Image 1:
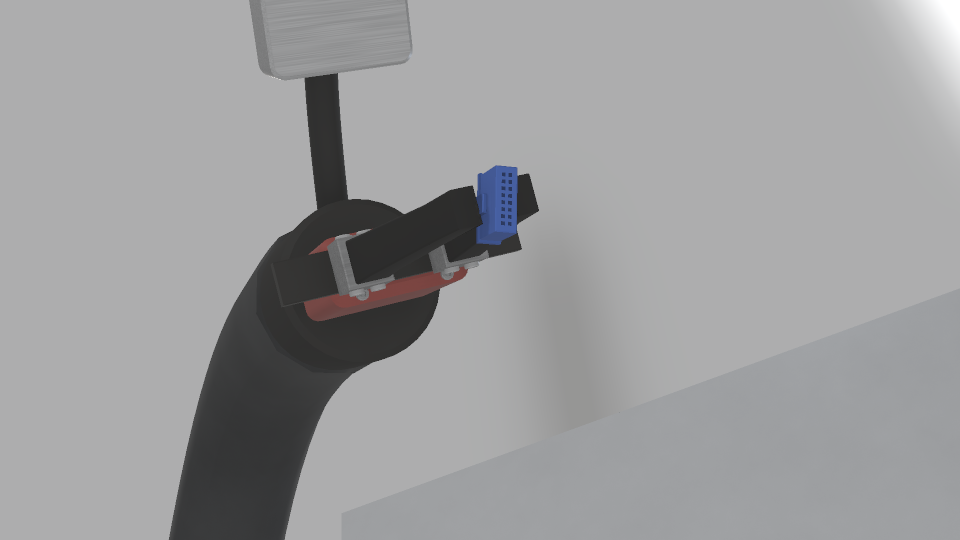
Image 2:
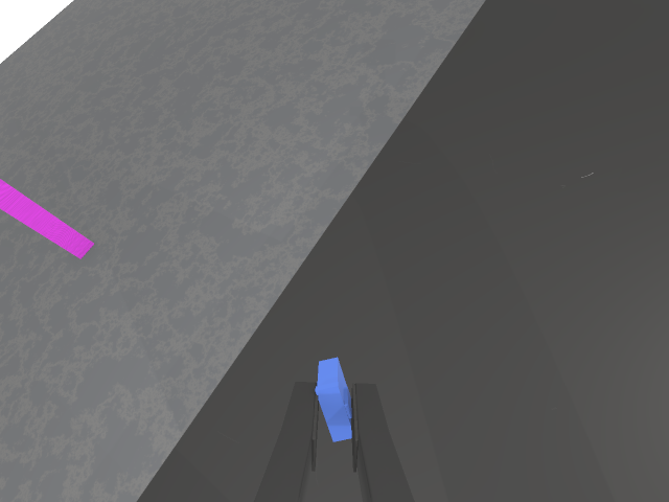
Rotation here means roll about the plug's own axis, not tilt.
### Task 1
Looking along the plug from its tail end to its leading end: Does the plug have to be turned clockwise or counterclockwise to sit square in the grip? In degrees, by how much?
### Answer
Clockwise, 17°

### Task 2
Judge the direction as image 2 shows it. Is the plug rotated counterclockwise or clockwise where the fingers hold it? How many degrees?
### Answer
Counterclockwise, 17°
